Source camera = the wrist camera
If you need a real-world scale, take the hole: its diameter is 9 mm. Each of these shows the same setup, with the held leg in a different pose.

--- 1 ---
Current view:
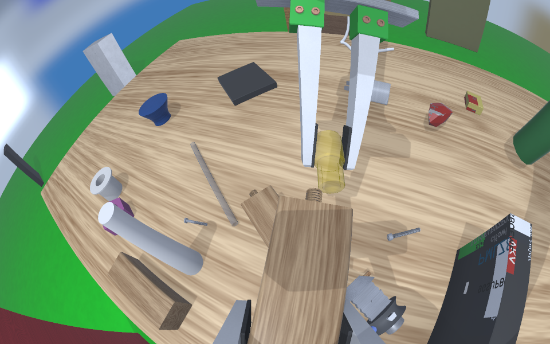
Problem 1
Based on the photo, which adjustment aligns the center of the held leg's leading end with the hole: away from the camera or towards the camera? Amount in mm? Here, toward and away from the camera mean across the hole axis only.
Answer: Away, 2 mm

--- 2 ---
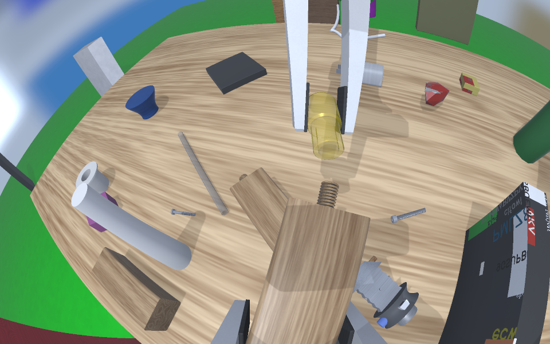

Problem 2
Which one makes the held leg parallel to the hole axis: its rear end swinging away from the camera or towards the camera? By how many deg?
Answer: Towards, 11°

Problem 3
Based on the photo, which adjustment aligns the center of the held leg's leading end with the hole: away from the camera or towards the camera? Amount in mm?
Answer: Towards, 7 mm

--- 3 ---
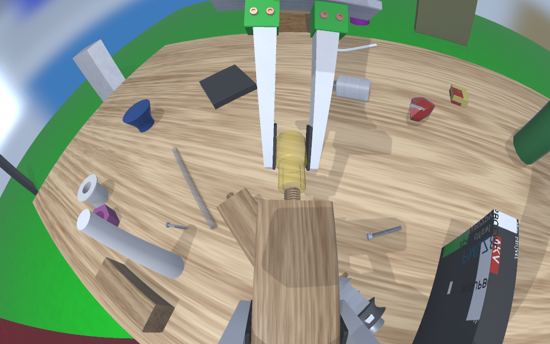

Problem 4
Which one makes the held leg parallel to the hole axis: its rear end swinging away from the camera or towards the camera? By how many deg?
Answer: 0°

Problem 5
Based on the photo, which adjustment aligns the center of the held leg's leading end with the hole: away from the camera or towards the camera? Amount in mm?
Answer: 0 mm

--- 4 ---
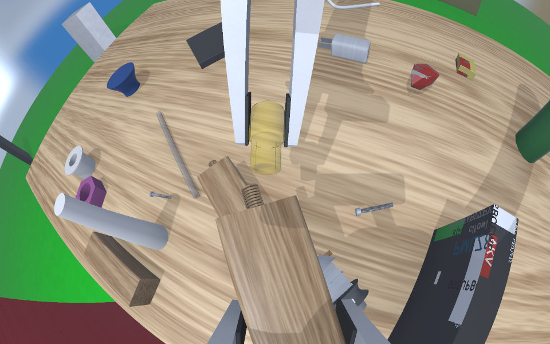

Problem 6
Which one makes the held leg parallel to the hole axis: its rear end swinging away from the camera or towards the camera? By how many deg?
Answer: Away, 2°

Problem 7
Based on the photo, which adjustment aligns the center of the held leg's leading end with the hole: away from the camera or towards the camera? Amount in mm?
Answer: Towards, 4 mm

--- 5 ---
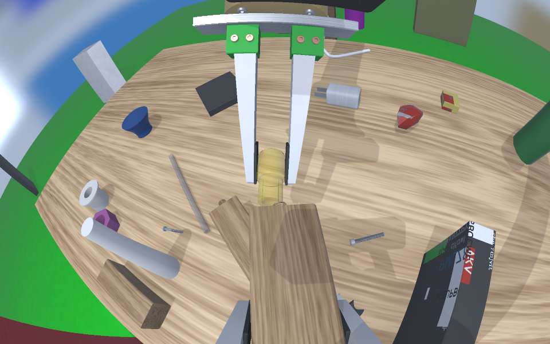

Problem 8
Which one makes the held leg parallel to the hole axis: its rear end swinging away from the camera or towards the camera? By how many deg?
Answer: Away, 15°

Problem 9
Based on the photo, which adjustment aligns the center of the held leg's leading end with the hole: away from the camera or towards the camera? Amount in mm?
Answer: 0 mm
